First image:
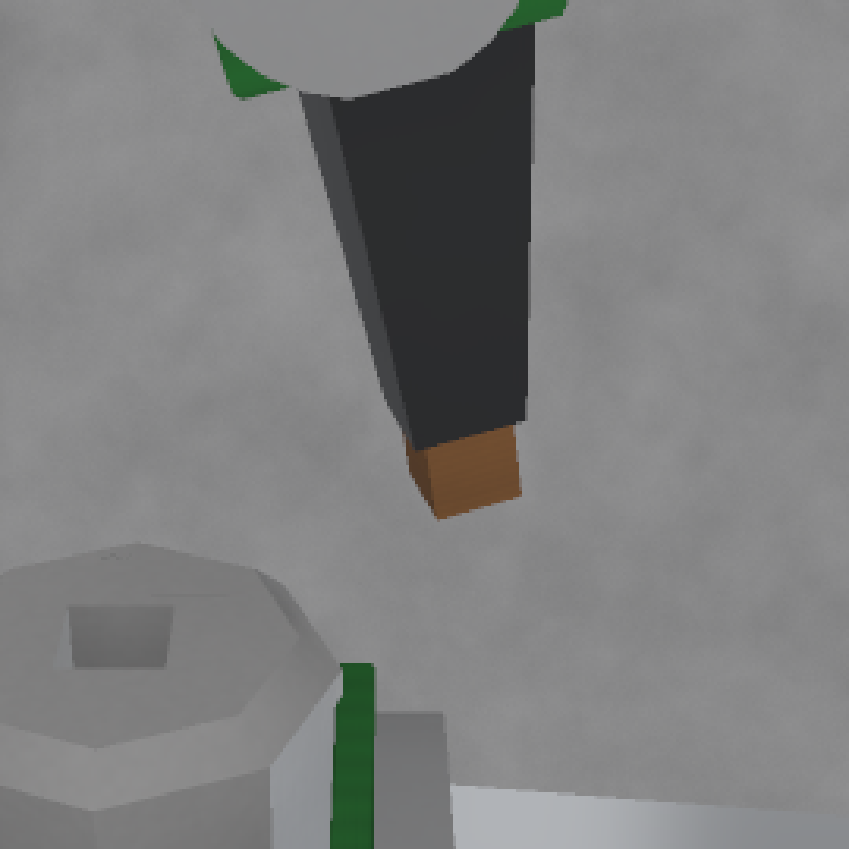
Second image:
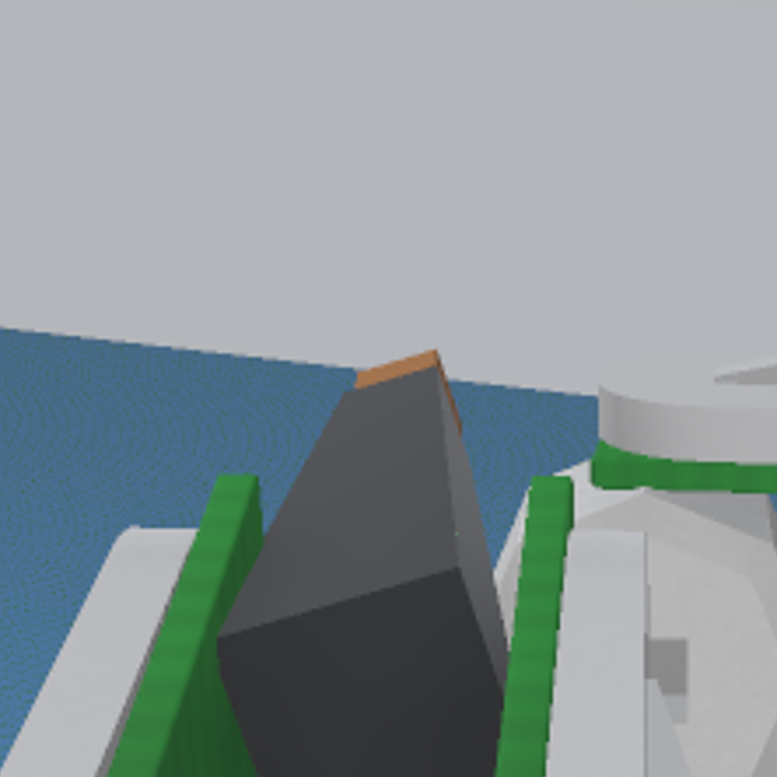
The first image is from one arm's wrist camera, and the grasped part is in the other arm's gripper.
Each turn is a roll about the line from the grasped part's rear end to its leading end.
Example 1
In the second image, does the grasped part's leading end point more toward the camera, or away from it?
Away
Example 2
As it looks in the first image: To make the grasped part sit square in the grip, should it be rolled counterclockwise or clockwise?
Clockwise
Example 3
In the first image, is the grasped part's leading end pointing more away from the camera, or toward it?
Away
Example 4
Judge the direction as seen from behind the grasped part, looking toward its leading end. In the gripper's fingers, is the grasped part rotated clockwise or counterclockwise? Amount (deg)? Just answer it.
16 degrees counterclockwise
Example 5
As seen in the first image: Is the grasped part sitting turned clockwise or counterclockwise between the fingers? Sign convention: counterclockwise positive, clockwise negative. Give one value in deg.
+16
